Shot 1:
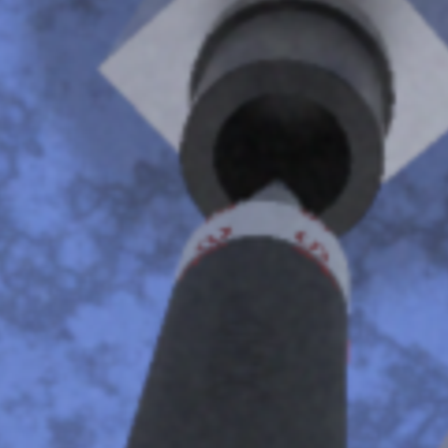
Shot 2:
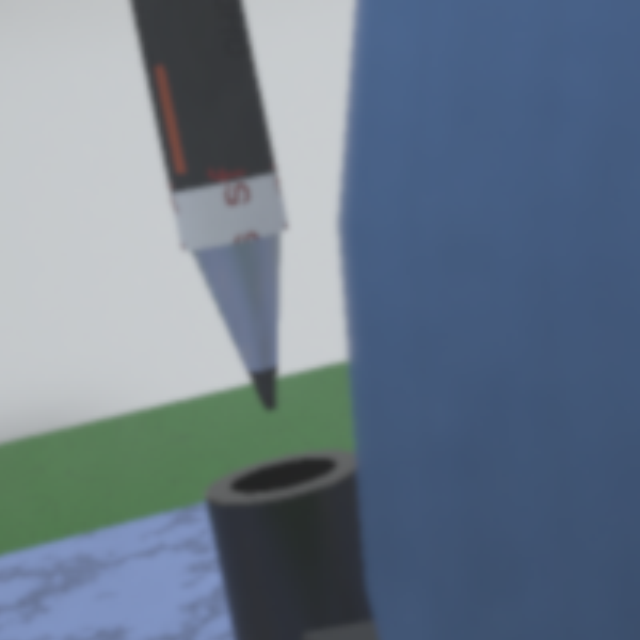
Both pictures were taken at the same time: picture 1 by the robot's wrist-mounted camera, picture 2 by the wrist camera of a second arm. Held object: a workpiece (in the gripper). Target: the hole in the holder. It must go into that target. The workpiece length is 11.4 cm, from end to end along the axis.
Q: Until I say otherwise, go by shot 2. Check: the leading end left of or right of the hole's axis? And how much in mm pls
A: 0.0 mm
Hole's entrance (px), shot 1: (282,159)
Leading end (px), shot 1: (277,188)
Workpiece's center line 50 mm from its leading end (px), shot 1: (250,368)
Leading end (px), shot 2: (270,409)
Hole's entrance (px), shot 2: (283,474)
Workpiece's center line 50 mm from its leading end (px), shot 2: (210,118)
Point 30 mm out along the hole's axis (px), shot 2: (249,302)
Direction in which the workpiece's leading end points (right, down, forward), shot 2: [0.19, 0.98, 0.07]
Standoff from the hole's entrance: 11.4 mm
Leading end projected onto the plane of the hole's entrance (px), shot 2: (283,474)
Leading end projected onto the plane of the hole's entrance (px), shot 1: (282,159)
